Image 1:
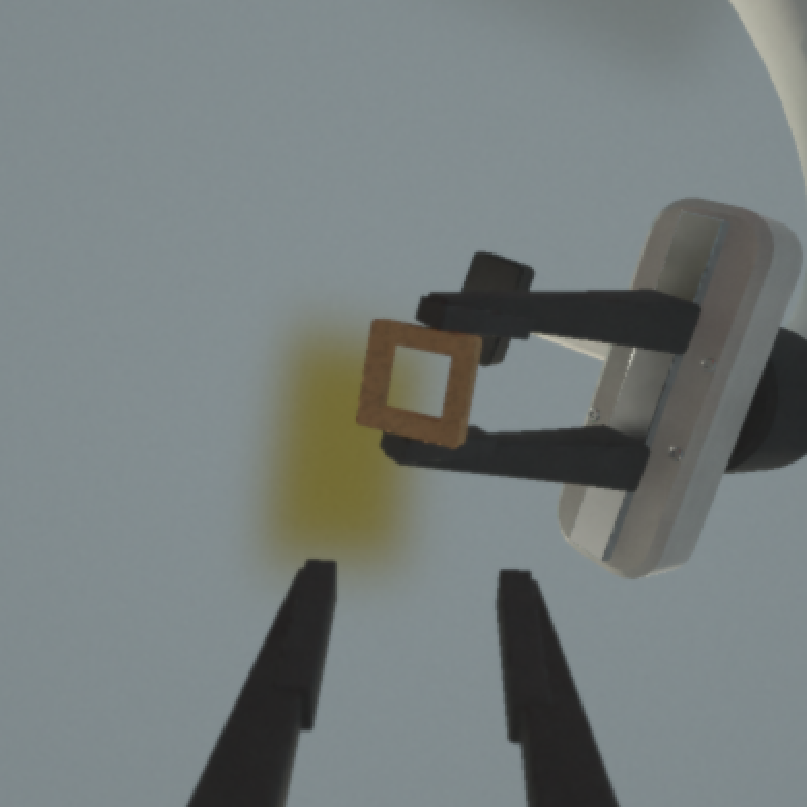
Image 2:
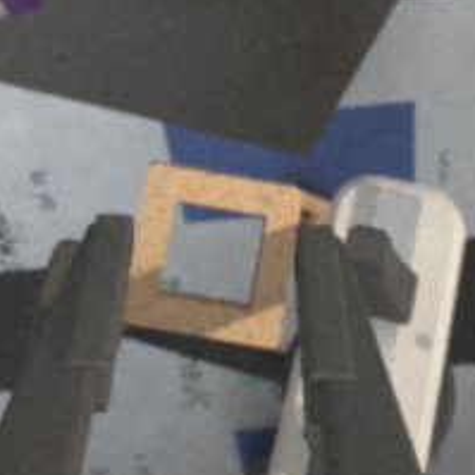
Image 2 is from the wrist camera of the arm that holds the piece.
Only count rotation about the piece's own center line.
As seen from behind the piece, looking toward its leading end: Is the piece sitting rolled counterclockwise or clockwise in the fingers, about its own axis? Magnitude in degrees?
Clockwise, 7°
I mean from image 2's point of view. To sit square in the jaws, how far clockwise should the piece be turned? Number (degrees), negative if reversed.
-7
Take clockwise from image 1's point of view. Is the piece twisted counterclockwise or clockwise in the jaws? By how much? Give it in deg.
Counterclockwise, 7°
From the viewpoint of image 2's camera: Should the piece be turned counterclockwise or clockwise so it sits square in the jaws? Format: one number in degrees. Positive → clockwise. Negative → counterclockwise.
-7
